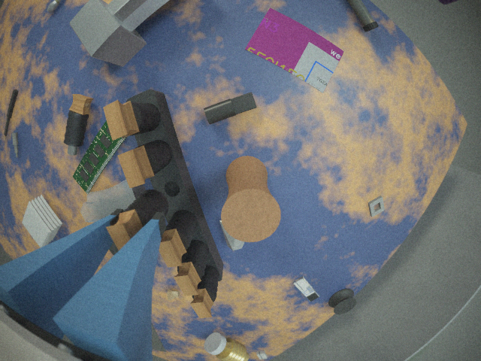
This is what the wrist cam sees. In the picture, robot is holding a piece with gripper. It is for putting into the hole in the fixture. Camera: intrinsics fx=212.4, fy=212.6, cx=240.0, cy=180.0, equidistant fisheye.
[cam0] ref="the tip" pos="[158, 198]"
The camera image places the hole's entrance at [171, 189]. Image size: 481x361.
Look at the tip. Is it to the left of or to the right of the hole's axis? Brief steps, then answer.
Tip at [158, 198], hole at [171, 189]
Gap along the axis ≈ 21.1 mm
Pushed straight in, it lands at [166, 189]
Its miss has a component of 4.9 px to the left
Scale that way ≈ 1.01 px/mm
Offset = 4.9 / 1.01 = 4.9 mm
=> left
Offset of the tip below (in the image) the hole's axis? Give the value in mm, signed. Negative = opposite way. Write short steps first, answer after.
Tip at [158, 198], hole at [171, 189]
Gap along the axis ≈ 21.1 mm
Pushed straight in, it lands at [166, 189]
Its miss has a component of 0.2 px toward the bottom of the picture
Scale that way ≈ 1.03 px/mm
Offset = 0.2 / 1.03 = 0.2 mm
=> +0.2
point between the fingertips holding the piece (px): [140, 218]
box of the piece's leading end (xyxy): [152, 191, 165, 204]
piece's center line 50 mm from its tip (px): [134, 228]
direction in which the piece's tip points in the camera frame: [-0.02, -0.31, 0.95]
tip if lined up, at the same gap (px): [164, 198]
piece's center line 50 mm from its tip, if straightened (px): [132, 227]
